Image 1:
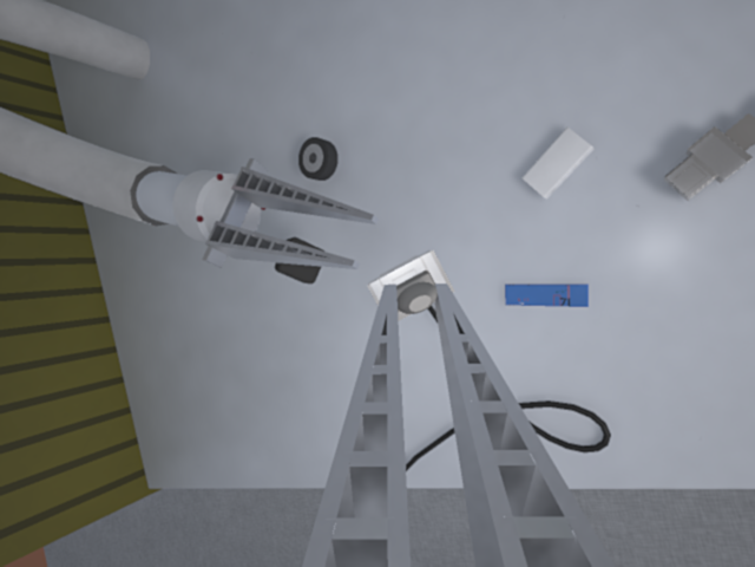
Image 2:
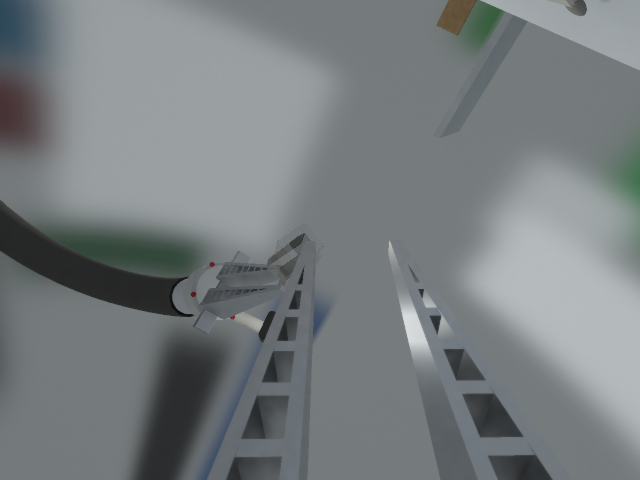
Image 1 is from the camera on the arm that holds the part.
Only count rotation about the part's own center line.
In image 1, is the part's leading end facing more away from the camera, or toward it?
away

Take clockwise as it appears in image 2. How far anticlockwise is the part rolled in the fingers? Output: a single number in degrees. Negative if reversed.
-27

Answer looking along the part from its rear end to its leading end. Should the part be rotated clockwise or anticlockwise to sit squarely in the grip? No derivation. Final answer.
clockwise

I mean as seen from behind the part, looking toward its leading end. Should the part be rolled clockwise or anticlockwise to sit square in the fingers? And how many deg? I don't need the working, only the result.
27° clockwise

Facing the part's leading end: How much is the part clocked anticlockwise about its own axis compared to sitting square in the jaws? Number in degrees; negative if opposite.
-27
